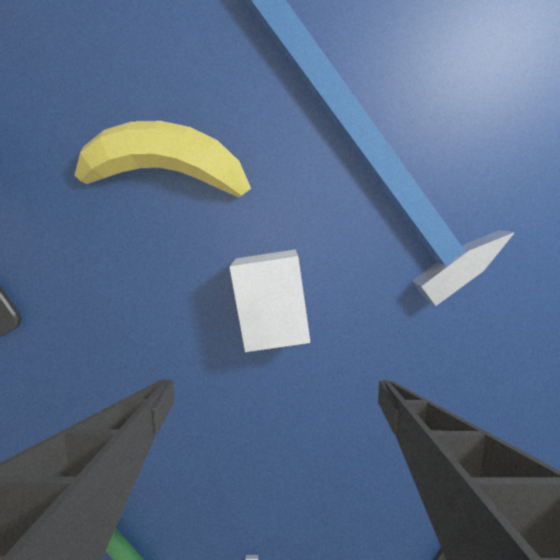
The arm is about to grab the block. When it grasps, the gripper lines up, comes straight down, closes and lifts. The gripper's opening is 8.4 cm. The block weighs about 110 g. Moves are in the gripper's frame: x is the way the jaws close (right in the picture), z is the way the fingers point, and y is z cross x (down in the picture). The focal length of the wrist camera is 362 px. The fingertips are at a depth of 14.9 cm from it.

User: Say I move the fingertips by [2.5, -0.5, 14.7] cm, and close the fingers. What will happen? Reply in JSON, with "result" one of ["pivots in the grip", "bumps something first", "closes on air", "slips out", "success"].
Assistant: {"result": "bumps something first"}

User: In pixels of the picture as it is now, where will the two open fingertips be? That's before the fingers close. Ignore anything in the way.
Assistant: [256, 293] and [360, 293]

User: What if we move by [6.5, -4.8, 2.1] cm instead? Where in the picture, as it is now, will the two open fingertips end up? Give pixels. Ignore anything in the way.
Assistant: [328, 267] and [518, 268]

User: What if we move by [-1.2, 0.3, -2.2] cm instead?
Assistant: [123, 429] and [359, 430]
